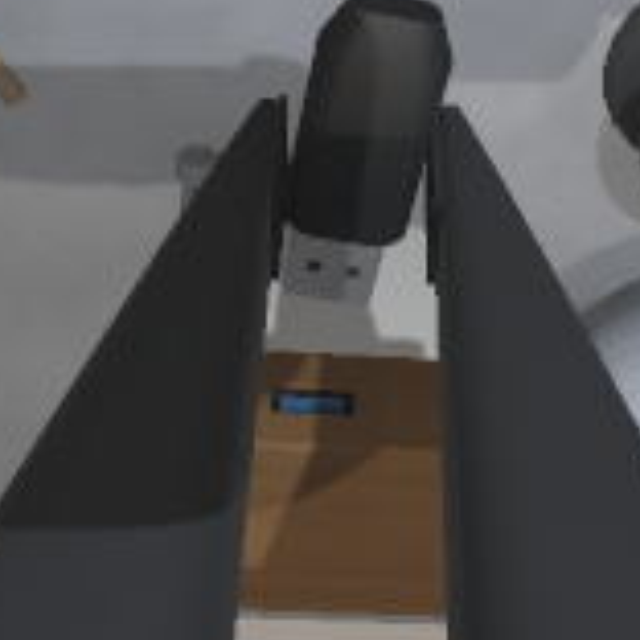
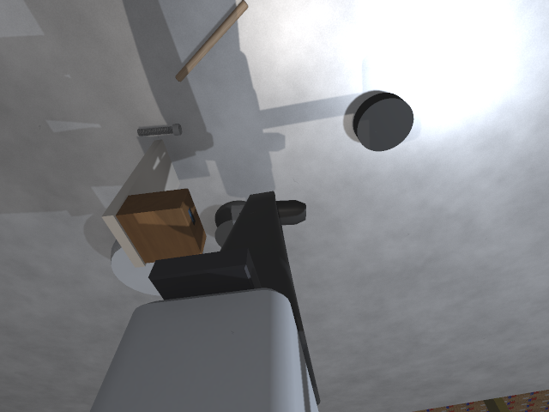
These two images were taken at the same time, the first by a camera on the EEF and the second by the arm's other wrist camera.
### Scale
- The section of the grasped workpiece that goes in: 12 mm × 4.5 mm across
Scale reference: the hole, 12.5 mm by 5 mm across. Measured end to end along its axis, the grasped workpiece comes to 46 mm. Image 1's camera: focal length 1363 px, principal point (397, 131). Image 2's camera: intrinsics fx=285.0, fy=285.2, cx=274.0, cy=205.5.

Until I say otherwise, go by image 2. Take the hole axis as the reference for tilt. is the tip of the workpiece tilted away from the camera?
no
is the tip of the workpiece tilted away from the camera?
no
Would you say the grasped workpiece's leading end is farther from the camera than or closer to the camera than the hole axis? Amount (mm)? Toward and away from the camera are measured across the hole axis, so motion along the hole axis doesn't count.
3 mm closer
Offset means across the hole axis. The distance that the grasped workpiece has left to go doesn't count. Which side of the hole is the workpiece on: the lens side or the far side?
the lens side
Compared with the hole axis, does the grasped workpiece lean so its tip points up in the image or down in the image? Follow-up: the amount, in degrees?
4 deg up
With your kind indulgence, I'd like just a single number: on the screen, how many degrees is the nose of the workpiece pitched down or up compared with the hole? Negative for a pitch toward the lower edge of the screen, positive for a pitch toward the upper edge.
+4°
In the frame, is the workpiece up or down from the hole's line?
It's down from the line in the frame.
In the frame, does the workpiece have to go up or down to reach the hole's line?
It has to go up in the frame.
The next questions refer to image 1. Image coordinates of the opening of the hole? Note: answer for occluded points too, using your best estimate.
(312, 401)
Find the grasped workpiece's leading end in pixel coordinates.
(326, 290)
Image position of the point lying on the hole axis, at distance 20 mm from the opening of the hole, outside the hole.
(322, 305)
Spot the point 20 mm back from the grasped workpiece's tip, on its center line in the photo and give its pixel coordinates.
(354, 174)
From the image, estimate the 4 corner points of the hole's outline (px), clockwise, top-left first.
(272, 387), (353, 391), (354, 416), (270, 412)
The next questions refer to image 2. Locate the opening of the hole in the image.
(191, 216)
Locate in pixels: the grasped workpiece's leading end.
(232, 215)
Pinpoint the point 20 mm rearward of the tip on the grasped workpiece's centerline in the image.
(264, 213)
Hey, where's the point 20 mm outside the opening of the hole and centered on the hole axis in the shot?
(222, 212)
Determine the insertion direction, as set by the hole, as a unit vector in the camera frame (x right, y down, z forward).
[-0.99, 0.12, 0.06]
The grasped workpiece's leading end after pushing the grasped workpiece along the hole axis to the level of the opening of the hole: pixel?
(190, 220)
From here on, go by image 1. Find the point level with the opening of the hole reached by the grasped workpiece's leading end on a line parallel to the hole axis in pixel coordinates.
(313, 419)
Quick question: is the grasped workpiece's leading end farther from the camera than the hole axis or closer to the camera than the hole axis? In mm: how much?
4 mm closer
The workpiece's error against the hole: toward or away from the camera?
Toward
